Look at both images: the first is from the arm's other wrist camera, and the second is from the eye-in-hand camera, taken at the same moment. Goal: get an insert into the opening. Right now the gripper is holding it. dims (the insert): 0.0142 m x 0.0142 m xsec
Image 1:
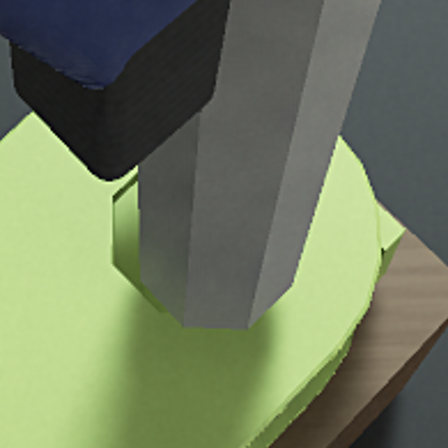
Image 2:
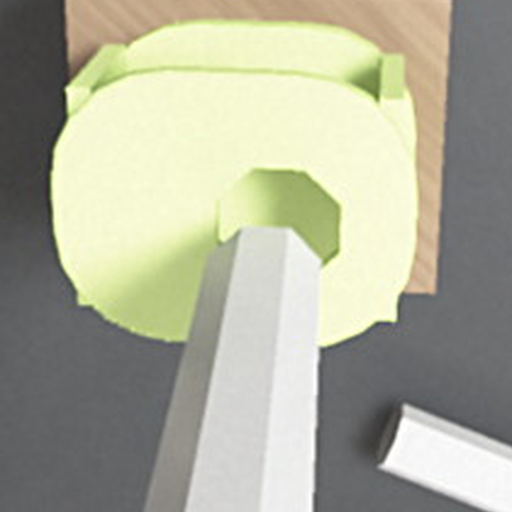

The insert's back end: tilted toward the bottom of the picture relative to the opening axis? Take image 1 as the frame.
no
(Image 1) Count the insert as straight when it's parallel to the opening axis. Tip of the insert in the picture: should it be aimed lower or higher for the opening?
higher
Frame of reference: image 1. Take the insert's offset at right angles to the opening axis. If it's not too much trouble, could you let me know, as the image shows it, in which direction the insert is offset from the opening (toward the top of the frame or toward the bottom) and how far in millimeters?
Toward the bottom of the frame, 3.8 mm
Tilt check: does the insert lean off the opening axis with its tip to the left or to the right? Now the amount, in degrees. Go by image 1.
1.7° left
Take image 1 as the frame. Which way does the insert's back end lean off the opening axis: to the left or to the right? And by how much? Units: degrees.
1.7° right
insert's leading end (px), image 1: (216, 252)
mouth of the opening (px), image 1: (194, 230)
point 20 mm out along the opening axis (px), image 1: (193, 176)
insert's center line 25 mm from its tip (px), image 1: (227, 171)
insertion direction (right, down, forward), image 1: [0.06, 0.43, 0.90]
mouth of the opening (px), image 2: (278, 227)
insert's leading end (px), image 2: (263, 278)
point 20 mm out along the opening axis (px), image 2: (261, 298)
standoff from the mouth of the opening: 6.9 mm
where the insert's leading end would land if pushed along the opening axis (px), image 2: (269, 255)
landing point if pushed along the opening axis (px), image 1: (215, 268)
